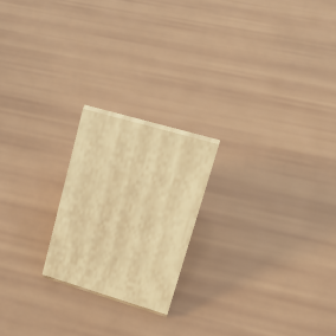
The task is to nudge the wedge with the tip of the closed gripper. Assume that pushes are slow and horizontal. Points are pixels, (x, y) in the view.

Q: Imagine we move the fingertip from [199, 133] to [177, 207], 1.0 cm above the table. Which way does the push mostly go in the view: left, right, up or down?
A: down

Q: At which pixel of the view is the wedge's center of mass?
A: [130, 205]

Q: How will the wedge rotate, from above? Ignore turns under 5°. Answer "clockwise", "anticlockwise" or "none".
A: clockwise
